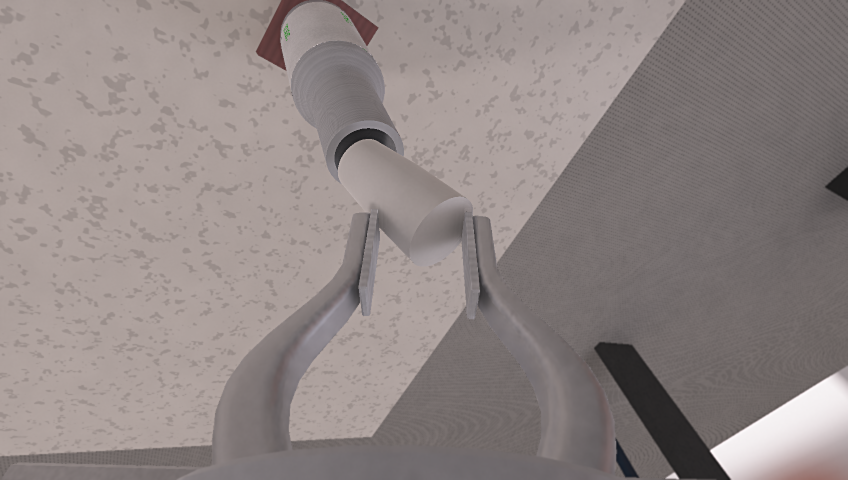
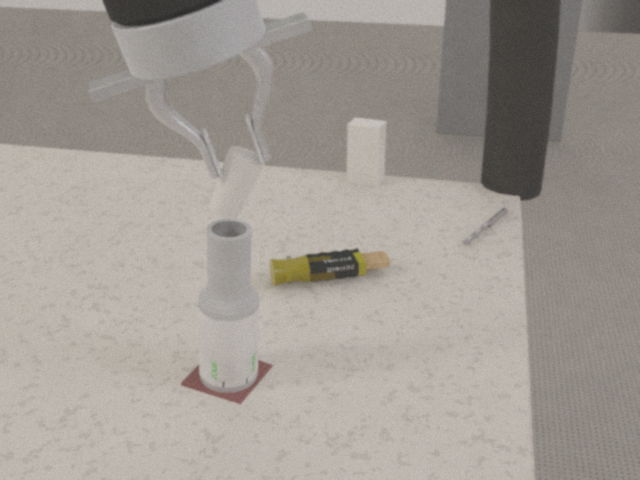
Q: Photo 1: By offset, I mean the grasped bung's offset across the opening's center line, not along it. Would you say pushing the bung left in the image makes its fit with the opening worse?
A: Yes
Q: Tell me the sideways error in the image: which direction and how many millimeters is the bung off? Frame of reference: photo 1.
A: Left, 1.9 mm
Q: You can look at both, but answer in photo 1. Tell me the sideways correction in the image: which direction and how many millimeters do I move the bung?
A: Right, 1.9 mm
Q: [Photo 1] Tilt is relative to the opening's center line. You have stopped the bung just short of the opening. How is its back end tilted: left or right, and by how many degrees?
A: Right, 20°
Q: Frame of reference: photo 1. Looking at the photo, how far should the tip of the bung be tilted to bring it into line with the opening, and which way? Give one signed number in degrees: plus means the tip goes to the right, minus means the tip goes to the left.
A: 20°
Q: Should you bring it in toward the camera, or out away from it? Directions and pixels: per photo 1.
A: Out away from it
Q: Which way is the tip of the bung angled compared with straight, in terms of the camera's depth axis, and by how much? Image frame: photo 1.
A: Toward the camera, 6°
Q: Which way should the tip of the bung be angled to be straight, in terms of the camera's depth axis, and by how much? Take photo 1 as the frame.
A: Away from the camera, 6°
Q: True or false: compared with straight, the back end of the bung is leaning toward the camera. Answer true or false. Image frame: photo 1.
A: false
